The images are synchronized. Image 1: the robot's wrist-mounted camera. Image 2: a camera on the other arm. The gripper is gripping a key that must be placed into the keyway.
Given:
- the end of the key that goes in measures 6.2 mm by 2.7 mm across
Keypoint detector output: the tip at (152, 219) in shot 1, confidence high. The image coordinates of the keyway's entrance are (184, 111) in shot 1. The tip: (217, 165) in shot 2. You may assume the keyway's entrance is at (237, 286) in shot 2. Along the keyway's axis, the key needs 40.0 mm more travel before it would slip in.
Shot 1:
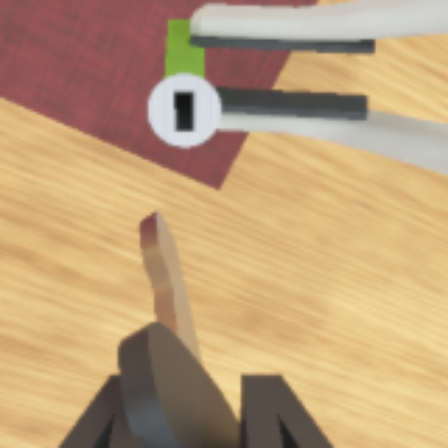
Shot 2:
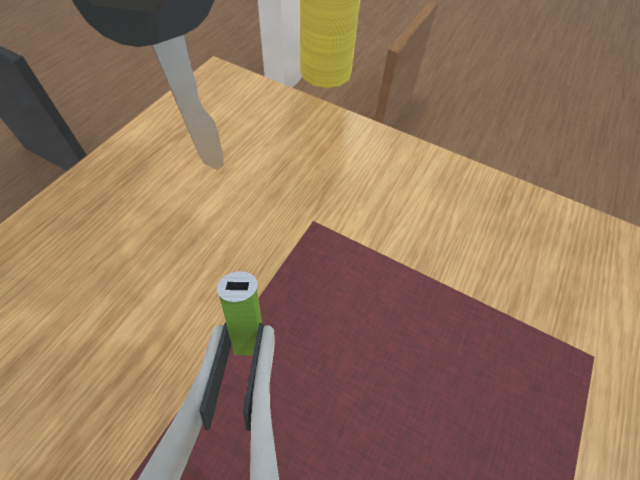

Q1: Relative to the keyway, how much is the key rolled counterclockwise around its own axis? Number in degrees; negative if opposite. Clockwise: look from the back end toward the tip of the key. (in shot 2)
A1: 31
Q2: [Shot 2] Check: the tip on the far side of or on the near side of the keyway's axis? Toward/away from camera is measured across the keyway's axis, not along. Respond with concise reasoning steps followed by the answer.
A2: Shot 2: tip at (217, 165), keyway at (237, 286)
Shot 1: tip at (152, 219), keyway at (184, 111)
Let g be the gap along the axis, d the offset away from shot 2's camera, and s the offset to the right in shot 2
s ≈ 1.1 mm
In shot 2 it looks 29.6 mm out along the axis: 0.67 g + 0.74 d - 0.01 s = 29.6
In shot 1 it looks -3.9 mm across the axis (right is positive): -0.94 d - 0.33 s = -3.9
Solving: g = 40.0 mm, d = 3.8 mm
So: Far side
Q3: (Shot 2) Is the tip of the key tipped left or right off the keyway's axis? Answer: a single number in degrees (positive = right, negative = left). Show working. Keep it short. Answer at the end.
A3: Tip at (217, 165)
30 mm back along its center line: (167, 37)
If it were straight, that would be at (191, 28)
The difference has a component of 25.2 px left
At about 5.56 px/mm, that's 25.2 / 5.56 = 4.5 mm
Its back end leans asin(4.5 / 30) = 9° that way, so its tip points right
So: 9
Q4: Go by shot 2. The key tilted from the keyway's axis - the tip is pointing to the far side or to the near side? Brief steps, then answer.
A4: If it were straight, the key would be seen about 59° from end-on
It's seen about 54° from end-on
Its back end leans 59 - 54 = 5° to the near side, so its tip points to the far side
So: Far side
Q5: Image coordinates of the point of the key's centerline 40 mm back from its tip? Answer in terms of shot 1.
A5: (193, 424)
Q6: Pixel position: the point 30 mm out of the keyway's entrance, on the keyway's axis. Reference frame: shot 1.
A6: (182, 188)
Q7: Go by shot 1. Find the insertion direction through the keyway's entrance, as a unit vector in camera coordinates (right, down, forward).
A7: [0.00, -0.63, 0.78]
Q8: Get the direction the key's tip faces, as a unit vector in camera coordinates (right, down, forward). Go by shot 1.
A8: [-0.14, -0.71, 0.70]
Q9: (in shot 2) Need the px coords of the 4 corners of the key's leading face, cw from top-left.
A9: (212, 164), (219, 161), (223, 166), (216, 169)
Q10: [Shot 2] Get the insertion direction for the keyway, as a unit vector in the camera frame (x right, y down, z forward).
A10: [-0.01, 0.74, 0.68]
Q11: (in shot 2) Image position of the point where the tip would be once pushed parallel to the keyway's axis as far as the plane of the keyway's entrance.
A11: (239, 276)
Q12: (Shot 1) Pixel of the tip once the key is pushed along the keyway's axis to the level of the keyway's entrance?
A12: (160, 111)
